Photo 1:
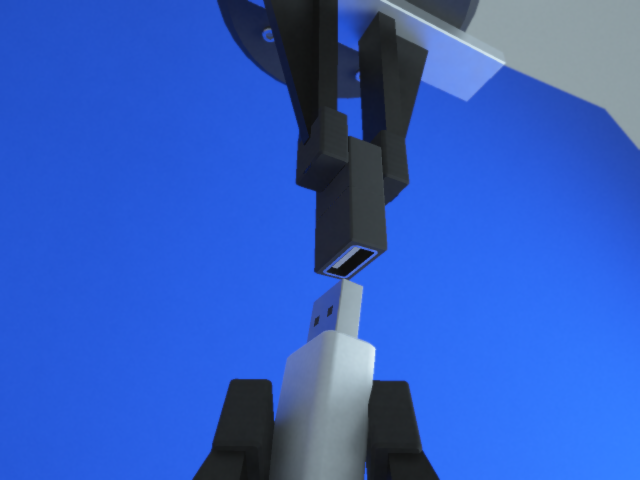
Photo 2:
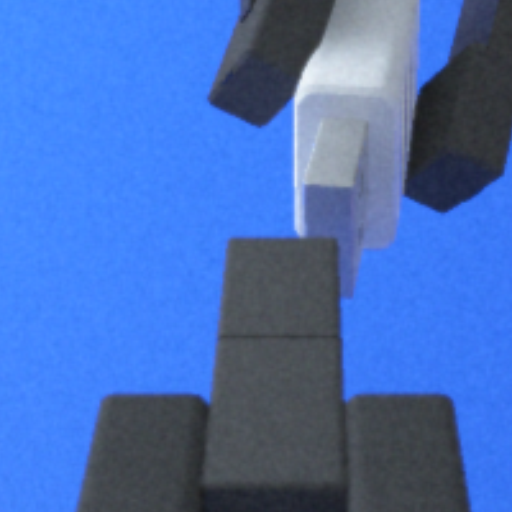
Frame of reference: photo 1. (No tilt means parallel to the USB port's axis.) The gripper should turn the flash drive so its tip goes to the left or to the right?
So the tip goes to the left.
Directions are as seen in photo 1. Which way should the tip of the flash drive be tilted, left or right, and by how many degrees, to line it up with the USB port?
Left, 7 degrees
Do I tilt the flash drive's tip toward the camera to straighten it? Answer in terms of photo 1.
Yes.
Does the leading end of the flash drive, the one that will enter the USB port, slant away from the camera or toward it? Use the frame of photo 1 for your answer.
away
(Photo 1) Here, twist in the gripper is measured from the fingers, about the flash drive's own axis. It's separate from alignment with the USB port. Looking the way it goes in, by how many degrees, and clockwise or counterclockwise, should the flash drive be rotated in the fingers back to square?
It should be rotated 29° counterclockwise back to square.
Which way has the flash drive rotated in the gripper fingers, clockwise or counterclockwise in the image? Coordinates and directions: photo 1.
Clockwise
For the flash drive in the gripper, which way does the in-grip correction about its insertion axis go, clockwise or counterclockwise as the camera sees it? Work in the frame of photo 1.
counterclockwise
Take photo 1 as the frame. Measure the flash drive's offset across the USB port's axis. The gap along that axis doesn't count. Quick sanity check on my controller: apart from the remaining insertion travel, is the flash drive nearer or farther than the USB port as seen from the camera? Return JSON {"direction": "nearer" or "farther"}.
{"direction": "nearer"}
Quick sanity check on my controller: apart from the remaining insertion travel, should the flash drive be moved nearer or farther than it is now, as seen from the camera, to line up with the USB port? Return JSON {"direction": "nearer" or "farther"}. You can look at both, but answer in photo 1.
{"direction": "farther"}
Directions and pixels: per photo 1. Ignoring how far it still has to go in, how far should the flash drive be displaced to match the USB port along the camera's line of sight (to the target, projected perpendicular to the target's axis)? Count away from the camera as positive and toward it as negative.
+3.3 mm
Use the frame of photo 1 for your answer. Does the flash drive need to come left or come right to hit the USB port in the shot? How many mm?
Right, 2.4 mm
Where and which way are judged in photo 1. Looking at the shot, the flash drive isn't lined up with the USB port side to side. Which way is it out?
Left
